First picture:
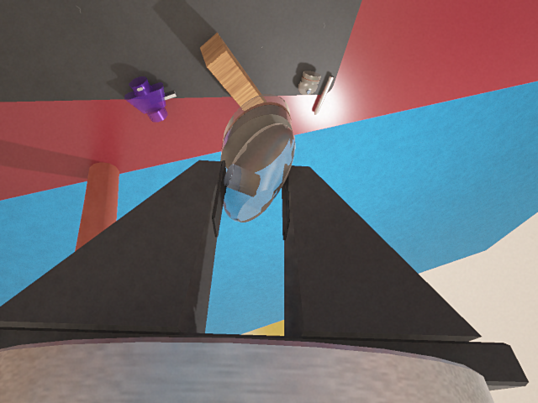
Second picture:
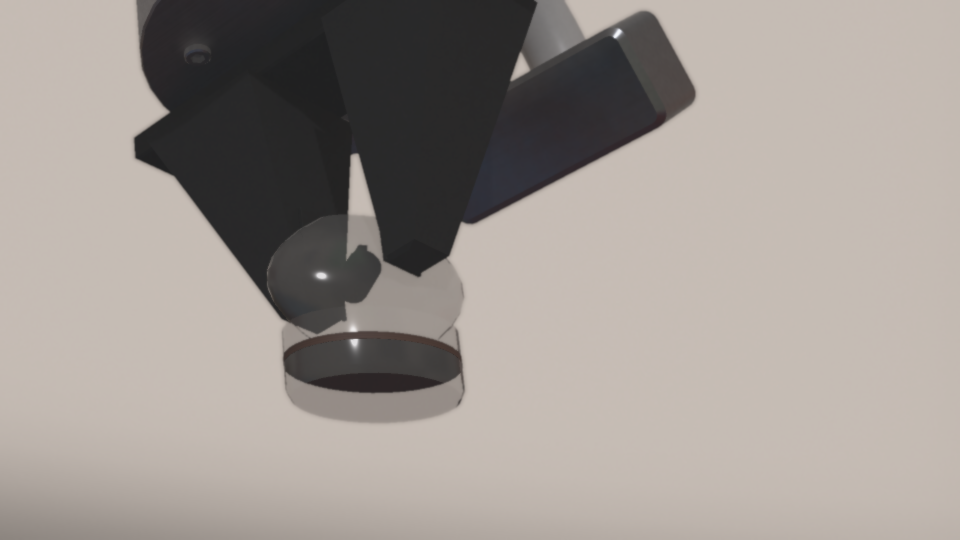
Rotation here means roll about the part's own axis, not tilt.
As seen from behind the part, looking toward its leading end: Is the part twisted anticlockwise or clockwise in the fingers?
clockwise

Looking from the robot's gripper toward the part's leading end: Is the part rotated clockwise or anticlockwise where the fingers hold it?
clockwise

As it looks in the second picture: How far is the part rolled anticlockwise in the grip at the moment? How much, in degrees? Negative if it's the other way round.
+29

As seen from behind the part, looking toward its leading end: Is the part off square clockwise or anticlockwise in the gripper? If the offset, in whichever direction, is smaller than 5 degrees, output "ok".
clockwise
